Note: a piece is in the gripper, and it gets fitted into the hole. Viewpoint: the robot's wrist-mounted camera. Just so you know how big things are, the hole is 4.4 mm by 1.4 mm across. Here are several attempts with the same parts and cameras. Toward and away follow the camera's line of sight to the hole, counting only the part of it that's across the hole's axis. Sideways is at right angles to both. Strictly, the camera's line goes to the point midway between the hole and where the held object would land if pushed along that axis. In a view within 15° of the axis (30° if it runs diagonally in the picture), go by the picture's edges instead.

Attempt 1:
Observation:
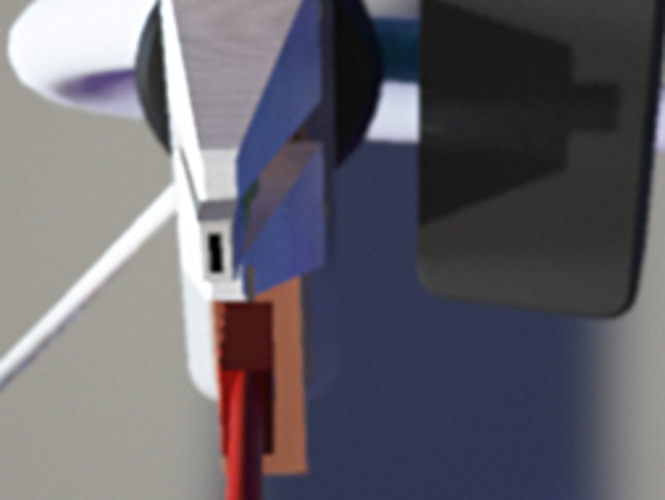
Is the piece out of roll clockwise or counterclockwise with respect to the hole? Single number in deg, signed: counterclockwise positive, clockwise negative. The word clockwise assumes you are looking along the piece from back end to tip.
-2

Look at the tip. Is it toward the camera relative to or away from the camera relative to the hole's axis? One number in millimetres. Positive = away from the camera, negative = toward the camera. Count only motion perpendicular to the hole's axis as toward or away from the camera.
1.4
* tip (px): (250,282)
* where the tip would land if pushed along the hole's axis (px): (252,271)
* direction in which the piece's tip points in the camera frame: [-0.06, -0.34, 0.94]

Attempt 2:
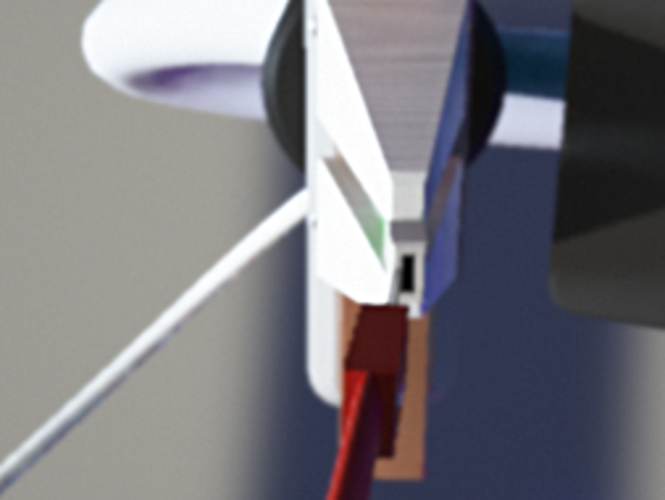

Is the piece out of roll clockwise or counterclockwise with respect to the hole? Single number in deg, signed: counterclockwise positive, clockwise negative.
-1

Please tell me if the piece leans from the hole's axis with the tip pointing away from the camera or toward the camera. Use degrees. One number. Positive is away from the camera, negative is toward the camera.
1

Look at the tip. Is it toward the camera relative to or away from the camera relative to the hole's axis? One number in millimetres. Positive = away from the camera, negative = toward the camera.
-1.4
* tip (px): (396,283)
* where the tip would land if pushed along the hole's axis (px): (394,263)
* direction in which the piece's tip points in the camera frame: [0.15, -0.34, 0.93]

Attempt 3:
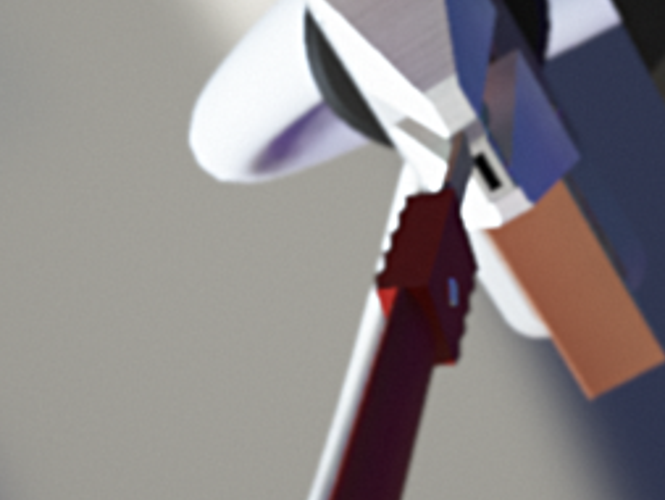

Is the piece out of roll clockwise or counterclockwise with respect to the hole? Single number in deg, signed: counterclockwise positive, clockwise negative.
-16

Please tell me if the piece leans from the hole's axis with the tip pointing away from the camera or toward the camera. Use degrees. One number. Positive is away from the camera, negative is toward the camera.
-9

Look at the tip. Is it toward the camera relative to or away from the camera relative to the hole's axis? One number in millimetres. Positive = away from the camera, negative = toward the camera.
-6.8
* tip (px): (465,146)
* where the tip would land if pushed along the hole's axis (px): (455,119)
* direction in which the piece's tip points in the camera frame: [0.25, -0.57, 0.78]
